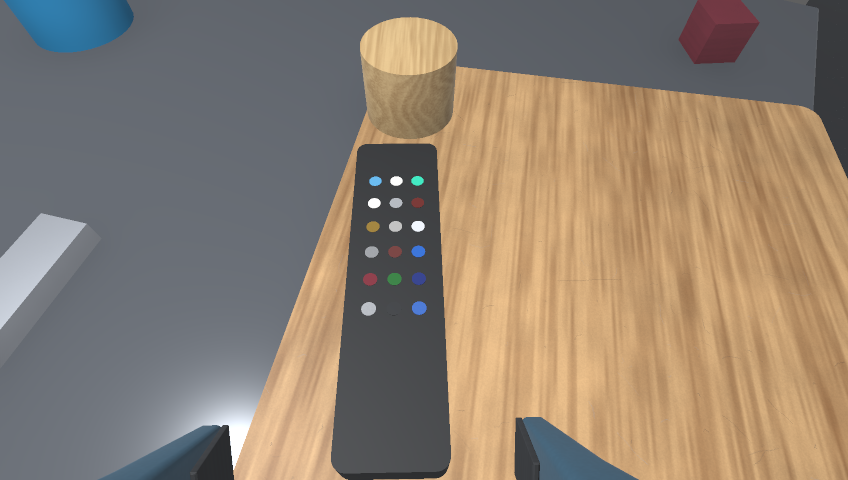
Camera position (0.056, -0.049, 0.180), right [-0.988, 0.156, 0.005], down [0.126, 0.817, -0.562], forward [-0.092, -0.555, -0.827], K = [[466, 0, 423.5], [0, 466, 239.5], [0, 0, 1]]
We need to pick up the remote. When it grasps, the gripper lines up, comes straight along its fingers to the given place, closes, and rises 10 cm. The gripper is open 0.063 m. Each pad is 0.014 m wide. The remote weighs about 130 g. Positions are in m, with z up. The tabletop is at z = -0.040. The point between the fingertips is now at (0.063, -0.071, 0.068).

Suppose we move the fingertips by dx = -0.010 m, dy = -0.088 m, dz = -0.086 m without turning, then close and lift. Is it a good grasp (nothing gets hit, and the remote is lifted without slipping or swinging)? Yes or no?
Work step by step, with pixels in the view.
Open fingertips: (326, 287) and (457, 285)
Their height above the table: 0.022 m
Way in: clear.
The fingers overlap it by 0.004 m from their tips.
Width at the pads: 0.047 m
Once gripped, the pads press on it head-on.
Weight: about 130 g
Center of mass: (395, 281)
The pads can hold that.
Answer: Yes

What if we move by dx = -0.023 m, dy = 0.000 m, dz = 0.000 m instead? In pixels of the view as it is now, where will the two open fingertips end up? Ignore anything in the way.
(337, 435) and (612, 428)

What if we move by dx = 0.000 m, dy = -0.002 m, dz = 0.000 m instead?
(232, 444) and (512, 437)
